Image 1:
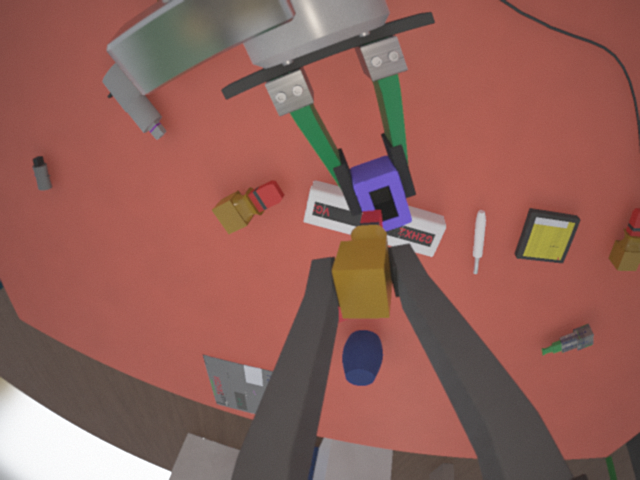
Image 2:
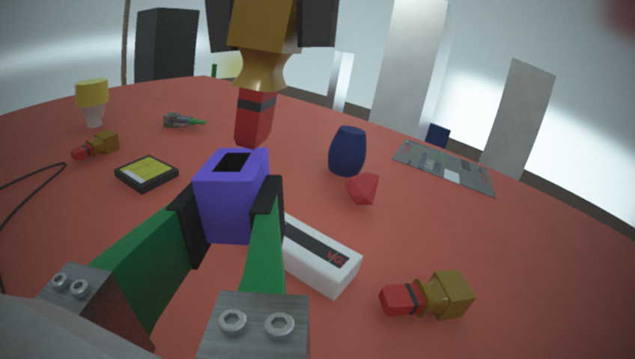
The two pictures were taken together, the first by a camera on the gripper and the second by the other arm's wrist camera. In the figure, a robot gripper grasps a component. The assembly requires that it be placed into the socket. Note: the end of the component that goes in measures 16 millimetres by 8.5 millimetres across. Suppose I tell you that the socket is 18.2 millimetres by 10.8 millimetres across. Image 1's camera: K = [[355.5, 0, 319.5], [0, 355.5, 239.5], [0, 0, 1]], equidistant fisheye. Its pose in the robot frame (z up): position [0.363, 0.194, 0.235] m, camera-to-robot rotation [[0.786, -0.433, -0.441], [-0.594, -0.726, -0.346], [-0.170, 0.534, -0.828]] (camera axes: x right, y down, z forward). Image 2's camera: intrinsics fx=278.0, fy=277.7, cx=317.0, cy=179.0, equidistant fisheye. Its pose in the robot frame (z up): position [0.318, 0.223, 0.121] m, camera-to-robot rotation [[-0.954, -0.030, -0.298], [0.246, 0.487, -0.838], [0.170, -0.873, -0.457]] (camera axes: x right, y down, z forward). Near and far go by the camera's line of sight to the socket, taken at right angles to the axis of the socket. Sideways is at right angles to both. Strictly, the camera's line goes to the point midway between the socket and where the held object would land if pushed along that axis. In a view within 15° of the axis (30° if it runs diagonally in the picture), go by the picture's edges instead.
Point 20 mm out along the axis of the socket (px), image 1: (390, 222)
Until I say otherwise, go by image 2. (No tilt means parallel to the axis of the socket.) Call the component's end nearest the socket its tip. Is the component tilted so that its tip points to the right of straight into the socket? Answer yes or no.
no
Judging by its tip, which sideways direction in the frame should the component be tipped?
Right
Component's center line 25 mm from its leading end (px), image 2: (261, 76)
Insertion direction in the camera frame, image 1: [0.01, -0.49, 0.87]
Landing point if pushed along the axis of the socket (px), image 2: (253, 157)
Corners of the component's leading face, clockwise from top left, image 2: (236, 145), (250, 135), (266, 139), (253, 150)
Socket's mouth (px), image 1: (384, 204)
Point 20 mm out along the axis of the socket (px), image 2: (226, 109)
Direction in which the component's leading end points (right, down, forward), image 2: [-0.21, 0.87, 0.45]
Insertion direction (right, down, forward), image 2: [0.00, 0.89, 0.46]
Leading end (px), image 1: (374, 221)
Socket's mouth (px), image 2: (232, 161)
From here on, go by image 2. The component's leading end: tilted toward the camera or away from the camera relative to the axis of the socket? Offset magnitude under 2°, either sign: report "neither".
Away
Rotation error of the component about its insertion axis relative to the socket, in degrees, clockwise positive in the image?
+10
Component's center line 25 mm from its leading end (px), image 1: (369, 250)
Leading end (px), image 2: (252, 142)
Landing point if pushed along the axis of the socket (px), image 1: (373, 216)
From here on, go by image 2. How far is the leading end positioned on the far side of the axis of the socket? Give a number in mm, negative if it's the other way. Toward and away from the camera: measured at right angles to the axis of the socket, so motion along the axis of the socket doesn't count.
1.9
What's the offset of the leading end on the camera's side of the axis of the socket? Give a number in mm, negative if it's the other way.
-1.9
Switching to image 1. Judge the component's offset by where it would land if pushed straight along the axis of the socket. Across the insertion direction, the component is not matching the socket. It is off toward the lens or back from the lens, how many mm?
Back from the lens, 4.4 mm.
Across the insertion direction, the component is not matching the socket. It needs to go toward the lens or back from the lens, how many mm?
Toward the lens, 4.4 mm.
